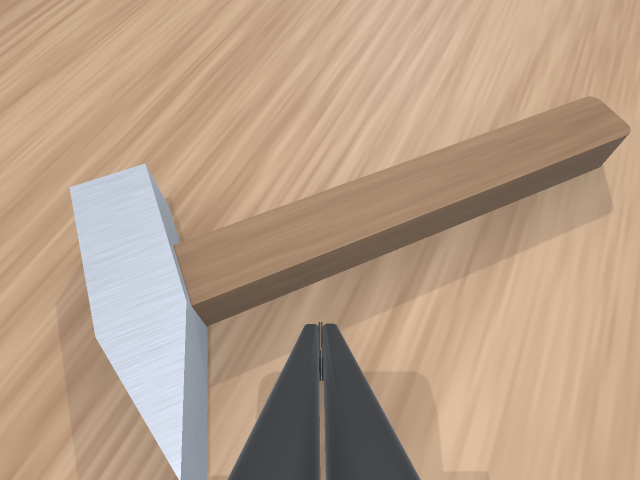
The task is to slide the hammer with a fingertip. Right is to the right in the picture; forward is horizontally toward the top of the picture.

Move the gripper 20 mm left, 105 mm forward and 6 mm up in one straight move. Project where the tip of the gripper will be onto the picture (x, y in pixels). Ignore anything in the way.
(279, 119)

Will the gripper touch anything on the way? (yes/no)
yes
